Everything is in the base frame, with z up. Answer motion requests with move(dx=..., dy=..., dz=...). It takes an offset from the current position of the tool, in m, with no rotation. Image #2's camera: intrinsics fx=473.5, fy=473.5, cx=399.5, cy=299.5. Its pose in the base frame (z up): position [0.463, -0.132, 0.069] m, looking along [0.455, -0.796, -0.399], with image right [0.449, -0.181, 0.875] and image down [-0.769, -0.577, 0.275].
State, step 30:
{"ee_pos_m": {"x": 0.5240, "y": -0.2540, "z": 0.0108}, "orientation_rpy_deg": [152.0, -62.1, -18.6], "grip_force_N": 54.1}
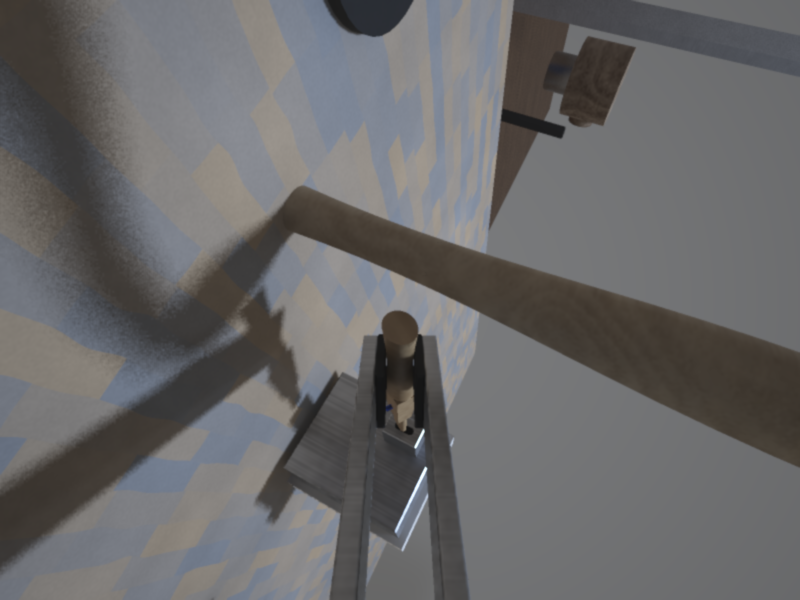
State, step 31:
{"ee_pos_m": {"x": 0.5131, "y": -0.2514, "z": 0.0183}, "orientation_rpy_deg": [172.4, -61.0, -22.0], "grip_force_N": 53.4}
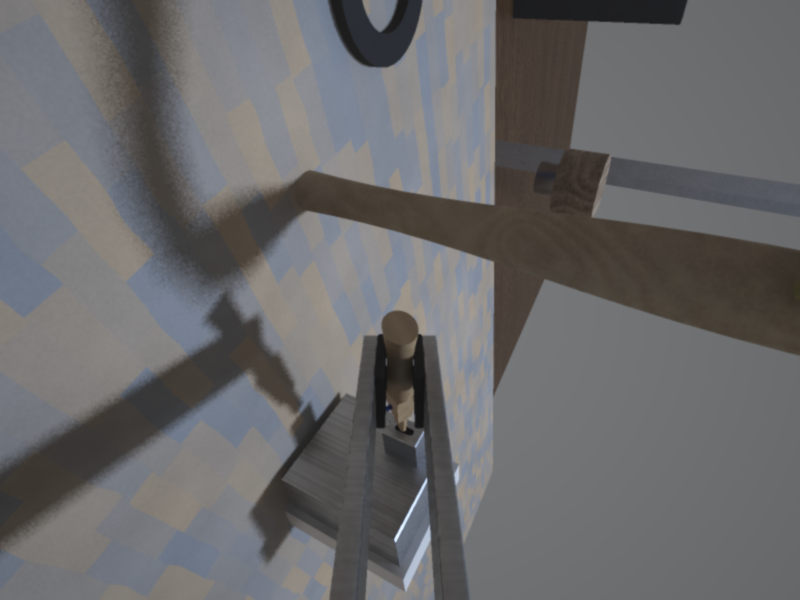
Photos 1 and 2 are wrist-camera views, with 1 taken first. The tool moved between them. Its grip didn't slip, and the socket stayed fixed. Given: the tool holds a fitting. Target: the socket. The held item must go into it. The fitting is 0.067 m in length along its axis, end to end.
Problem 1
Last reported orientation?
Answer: [172.4, -61.0, -22.0]
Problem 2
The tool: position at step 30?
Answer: {"x": 0.5240, "y": -0.2540, "z": 0.0108}
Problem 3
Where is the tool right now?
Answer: {"x": 0.5131, "y": -0.2514, "z": 0.0183}
